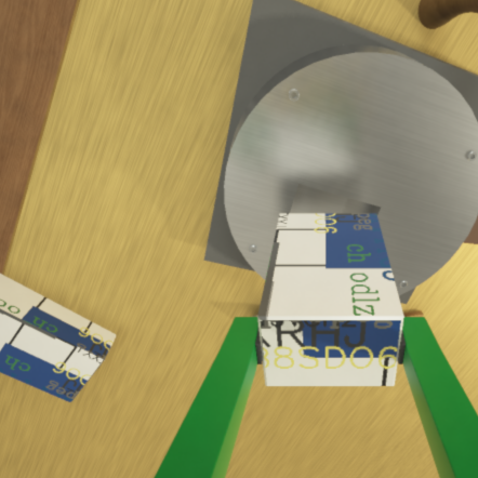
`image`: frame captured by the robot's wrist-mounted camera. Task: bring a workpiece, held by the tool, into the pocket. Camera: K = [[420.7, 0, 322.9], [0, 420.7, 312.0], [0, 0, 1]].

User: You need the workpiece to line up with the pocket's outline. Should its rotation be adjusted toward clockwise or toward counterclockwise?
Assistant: It should be adjusted toward clockwise.
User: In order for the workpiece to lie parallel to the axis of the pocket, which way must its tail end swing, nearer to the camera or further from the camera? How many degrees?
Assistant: 4 degrees further
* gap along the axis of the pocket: 27.2 mm
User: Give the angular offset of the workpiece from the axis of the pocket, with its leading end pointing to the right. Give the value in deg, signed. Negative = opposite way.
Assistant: 5
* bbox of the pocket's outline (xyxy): [282, 183, 381, 255]
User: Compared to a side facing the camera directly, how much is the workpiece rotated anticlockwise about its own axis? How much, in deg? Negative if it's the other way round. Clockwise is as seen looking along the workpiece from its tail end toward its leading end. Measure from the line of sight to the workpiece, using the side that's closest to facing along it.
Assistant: -1
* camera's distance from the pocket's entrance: 25.0 cm
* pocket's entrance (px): (331, 222)
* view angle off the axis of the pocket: 27 degrees
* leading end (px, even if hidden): (328, 242)
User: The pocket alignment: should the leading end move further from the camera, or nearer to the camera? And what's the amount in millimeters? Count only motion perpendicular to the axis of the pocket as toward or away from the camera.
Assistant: 3.4 mm further
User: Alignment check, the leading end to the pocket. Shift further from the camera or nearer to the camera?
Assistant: further
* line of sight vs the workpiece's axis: 26 degrees
